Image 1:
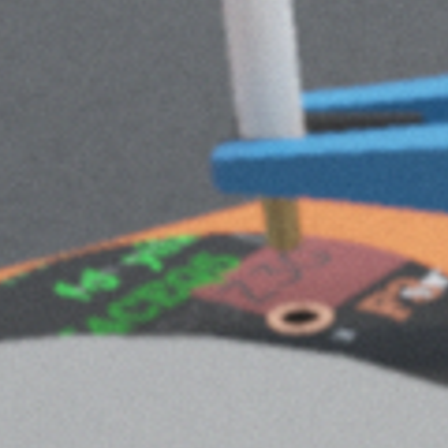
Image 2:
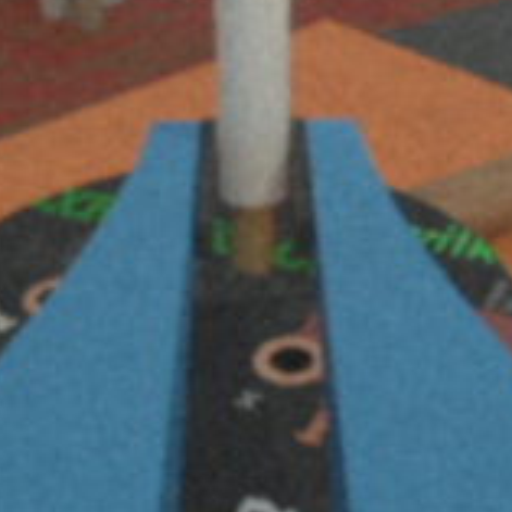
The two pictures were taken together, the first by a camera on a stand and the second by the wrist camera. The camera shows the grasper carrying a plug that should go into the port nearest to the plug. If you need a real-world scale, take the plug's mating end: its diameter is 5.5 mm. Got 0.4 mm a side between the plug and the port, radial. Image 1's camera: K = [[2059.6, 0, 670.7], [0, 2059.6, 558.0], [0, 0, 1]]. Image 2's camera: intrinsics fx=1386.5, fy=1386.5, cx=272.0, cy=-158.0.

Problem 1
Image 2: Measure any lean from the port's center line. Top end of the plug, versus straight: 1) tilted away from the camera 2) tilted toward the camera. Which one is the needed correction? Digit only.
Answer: 2

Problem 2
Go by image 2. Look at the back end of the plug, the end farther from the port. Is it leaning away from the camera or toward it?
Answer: Away

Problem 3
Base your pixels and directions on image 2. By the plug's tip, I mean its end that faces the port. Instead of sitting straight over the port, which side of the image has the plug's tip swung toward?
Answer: Left

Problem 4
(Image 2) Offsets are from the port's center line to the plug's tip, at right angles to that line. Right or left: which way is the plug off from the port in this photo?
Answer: It's off to the left.

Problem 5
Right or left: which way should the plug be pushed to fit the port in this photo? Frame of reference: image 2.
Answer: It should be pushed to the right.

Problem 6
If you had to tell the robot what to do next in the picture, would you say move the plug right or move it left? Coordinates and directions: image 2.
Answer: I'd say move it right.
